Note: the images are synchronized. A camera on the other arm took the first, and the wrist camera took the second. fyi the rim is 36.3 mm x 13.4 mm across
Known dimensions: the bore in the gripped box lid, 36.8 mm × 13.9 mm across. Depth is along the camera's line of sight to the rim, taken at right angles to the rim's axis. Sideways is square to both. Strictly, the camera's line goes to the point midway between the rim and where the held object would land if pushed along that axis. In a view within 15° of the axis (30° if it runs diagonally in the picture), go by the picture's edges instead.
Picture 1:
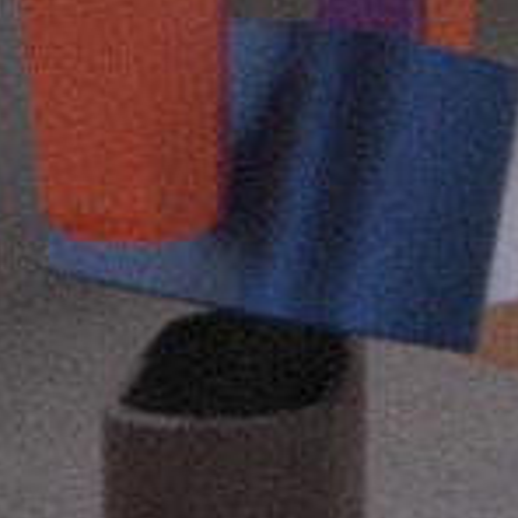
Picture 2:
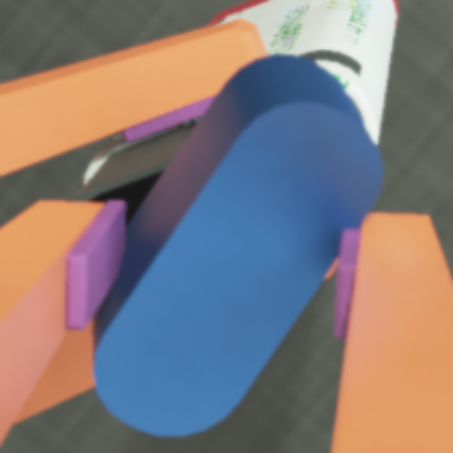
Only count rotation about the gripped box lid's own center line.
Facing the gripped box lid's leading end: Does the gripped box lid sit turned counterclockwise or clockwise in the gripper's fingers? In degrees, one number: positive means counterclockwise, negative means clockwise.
33

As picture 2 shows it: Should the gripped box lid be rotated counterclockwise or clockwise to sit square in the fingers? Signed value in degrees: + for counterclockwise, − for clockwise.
33

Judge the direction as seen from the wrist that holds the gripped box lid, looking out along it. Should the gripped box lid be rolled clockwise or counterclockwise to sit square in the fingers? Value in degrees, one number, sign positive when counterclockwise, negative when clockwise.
33
